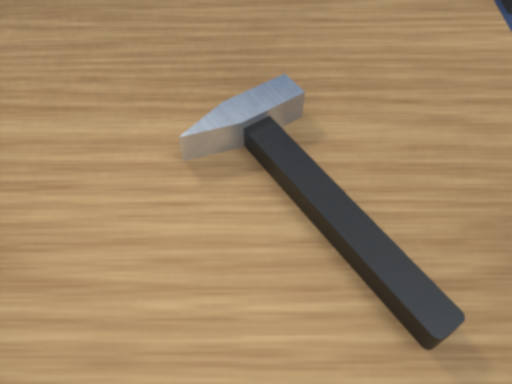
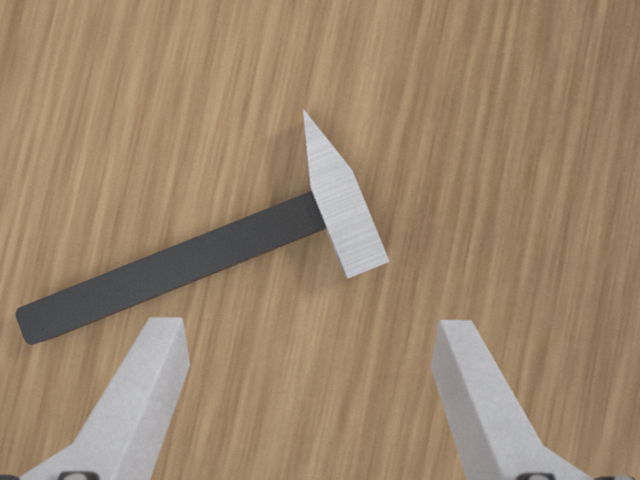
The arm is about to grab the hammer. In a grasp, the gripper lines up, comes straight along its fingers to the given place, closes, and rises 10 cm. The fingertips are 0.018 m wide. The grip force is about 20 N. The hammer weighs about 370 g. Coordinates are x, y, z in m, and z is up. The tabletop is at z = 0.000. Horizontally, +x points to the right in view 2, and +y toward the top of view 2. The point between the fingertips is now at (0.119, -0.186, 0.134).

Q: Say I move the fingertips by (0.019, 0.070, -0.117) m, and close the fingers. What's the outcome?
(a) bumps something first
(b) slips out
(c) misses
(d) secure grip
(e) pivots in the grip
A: d
